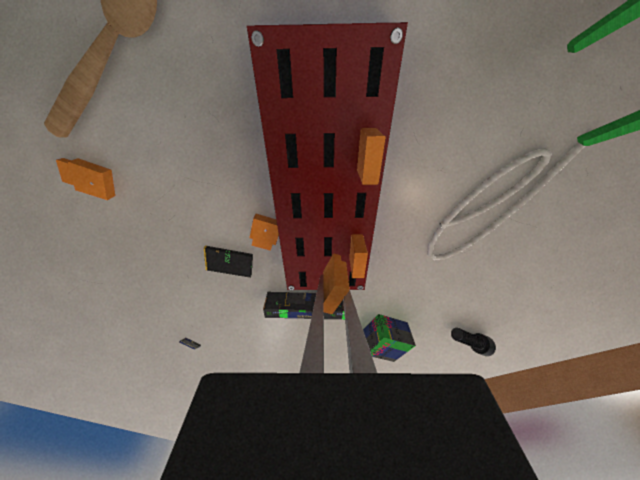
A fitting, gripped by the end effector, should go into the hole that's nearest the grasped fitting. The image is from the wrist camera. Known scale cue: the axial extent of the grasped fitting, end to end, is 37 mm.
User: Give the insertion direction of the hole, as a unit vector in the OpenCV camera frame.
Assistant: [0.01, -0.60, 0.80]

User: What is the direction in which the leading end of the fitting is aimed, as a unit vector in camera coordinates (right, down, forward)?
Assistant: [0.01, -0.60, 0.80]

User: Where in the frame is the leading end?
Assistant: (331, 263)

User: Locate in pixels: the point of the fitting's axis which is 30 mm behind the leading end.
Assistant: (333, 292)

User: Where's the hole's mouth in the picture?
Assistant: (328, 247)

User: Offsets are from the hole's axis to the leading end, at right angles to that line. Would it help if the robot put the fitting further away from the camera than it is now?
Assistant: Yes

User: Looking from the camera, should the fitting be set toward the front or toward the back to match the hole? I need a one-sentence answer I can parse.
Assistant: It should be set toward the back.

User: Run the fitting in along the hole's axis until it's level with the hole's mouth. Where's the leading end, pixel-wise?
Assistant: (330, 241)

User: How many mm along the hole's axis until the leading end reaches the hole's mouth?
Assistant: 29.9 mm

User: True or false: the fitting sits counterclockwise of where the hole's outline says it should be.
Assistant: False.

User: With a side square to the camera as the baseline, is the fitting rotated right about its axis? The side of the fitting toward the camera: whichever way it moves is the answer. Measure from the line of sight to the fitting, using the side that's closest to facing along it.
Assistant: Yes

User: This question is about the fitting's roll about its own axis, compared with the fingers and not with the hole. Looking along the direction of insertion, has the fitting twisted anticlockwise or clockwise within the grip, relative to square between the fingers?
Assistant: clockwise

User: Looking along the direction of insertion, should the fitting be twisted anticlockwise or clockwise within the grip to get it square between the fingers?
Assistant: anticlockwise

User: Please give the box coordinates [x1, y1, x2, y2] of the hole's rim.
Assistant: [323, 237, 332, 256]

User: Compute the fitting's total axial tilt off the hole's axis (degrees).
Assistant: 0 degrees
